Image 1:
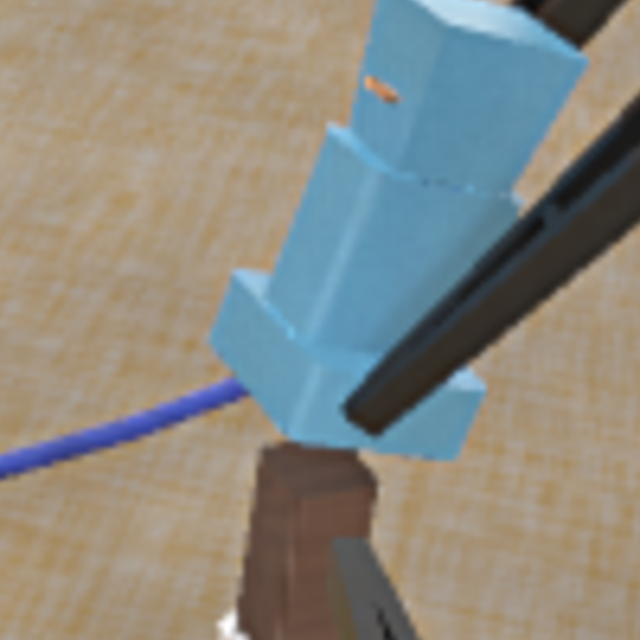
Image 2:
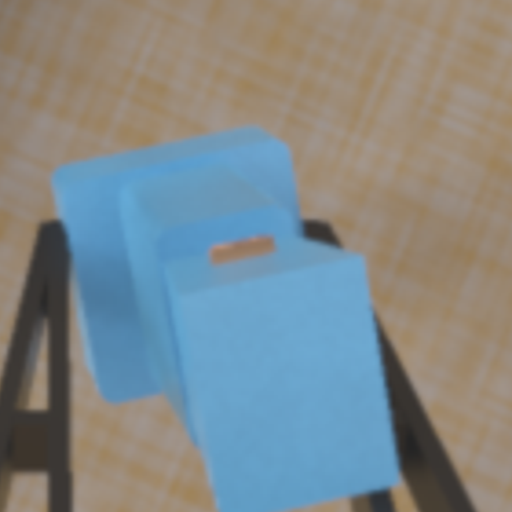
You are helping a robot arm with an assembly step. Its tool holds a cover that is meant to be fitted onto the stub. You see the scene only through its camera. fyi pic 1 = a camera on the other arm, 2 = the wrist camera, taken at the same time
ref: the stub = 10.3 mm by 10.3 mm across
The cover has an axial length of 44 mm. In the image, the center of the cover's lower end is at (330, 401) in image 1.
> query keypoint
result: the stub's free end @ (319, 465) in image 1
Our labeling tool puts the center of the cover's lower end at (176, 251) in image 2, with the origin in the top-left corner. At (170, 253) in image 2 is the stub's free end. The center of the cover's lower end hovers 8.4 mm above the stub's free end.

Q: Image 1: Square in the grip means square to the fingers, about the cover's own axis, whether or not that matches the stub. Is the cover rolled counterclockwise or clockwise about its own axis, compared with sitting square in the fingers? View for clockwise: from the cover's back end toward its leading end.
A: counterclockwise
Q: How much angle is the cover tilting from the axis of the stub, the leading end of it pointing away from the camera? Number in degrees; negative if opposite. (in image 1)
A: -12
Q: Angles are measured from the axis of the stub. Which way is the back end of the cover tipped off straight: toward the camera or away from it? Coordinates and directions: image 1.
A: The back end is tipped away from the camera.
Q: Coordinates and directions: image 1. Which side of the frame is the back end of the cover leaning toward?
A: Right
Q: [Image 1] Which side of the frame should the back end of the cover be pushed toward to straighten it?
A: Left
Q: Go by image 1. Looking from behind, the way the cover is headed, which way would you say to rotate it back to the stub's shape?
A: Counterclockwise.
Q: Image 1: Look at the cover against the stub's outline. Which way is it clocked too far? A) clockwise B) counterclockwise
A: A
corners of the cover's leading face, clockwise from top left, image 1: (201, 338), (368, 364), (461, 465), (287, 442)
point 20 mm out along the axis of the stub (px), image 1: (344, 307)
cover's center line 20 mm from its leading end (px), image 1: (400, 232)
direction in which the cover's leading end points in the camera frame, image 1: [-0.30, 0.86, 0.40]
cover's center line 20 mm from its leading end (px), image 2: (220, 304)
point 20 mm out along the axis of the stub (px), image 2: (186, 245)
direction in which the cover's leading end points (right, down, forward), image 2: [-0.12, -0.15, 0.98]
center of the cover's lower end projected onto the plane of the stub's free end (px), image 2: (170, 254)
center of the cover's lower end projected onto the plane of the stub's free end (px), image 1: (319, 465)
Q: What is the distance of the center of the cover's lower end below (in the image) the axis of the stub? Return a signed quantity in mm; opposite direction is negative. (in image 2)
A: 0.1
